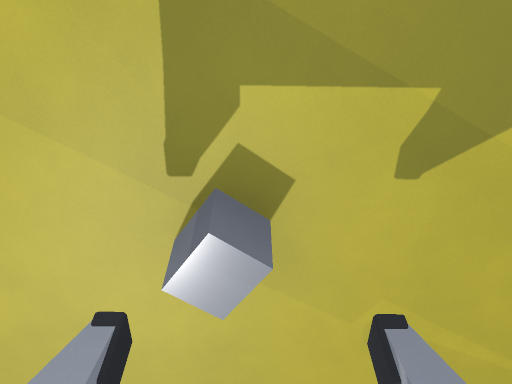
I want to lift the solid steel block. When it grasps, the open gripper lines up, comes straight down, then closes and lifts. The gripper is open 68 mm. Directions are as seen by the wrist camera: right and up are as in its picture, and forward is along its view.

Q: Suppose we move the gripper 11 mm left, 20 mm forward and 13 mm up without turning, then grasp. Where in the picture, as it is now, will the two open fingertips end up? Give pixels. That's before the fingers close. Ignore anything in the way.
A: (116, 268) and (321, 270)

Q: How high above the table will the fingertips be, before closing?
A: 22 mm

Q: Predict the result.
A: It's held firmly, and lifts cleanly.
